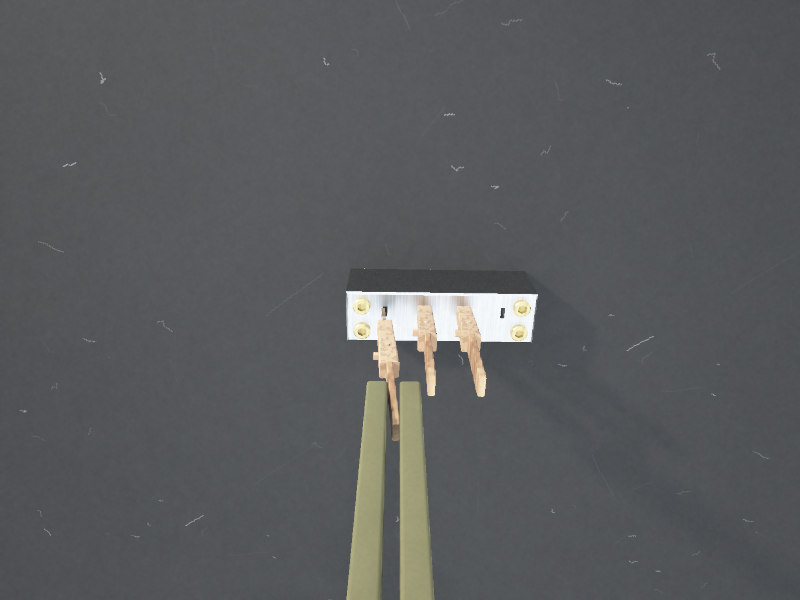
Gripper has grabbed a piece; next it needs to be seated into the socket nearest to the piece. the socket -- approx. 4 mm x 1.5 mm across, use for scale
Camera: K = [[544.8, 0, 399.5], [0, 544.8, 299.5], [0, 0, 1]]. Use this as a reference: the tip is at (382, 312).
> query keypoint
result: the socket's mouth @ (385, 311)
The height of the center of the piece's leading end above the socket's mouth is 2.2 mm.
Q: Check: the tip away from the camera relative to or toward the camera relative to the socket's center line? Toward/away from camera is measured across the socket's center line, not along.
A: Toward

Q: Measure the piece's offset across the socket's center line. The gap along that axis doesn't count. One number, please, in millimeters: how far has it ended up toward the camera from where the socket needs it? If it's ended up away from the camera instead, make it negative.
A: +1 mm

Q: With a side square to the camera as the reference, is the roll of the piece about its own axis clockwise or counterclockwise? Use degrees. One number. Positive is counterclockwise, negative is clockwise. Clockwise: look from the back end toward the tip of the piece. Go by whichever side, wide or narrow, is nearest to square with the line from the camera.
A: -6

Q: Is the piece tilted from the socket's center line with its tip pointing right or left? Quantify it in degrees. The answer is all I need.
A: Left, 6°

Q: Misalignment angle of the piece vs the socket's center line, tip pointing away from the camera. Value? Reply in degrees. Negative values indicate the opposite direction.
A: -10

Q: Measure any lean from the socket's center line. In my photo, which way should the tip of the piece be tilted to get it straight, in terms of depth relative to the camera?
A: Away from the camera

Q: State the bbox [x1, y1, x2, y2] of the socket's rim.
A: [383, 306, 387, 316]

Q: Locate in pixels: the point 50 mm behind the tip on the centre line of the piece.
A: (394, 421)

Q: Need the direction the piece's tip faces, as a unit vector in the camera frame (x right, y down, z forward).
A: [-0.09, -0.57, 0.81]

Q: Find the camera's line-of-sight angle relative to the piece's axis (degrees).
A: 37°

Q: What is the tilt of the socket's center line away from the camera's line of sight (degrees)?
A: 26°

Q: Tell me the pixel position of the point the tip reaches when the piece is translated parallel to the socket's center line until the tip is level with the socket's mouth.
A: (383, 309)

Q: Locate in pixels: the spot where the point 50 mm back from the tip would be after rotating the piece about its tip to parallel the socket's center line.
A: (377, 395)

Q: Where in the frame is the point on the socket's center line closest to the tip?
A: (385, 314)
